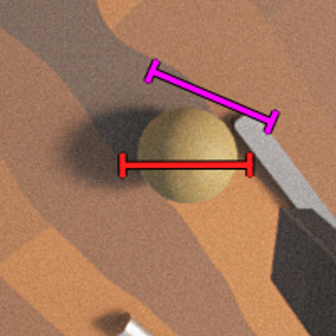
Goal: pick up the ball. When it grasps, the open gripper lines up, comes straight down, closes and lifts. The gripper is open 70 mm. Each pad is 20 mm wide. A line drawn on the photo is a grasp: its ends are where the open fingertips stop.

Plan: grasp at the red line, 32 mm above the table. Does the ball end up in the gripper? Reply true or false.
true
